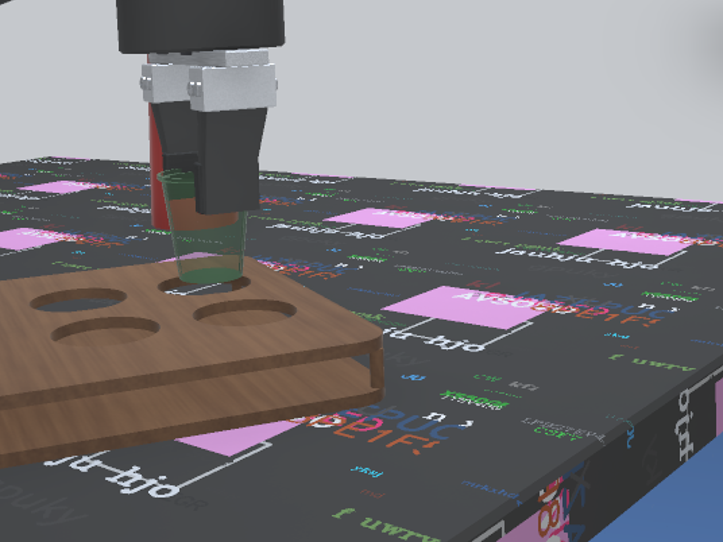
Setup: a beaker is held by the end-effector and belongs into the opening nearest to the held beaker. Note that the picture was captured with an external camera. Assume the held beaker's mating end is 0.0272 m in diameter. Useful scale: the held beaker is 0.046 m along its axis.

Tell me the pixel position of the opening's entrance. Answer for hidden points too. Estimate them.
(204, 283)
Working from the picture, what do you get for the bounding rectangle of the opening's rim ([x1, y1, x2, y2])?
[157, 273, 251, 295]
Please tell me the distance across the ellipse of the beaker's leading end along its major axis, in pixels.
63
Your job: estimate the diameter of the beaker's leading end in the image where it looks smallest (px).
14
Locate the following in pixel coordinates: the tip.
(210, 276)
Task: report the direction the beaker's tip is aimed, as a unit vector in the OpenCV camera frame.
[0.05, 0.99, 0.11]
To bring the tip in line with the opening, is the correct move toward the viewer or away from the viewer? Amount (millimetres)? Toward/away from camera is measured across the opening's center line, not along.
Can't tell exactly from this view: somewhere between 10 mm toward and 1 mm away. A closer look or another angle would help.
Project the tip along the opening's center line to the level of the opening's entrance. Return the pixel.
(211, 279)
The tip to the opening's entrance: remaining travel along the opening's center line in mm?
2 mm
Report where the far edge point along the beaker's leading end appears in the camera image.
(210, 269)
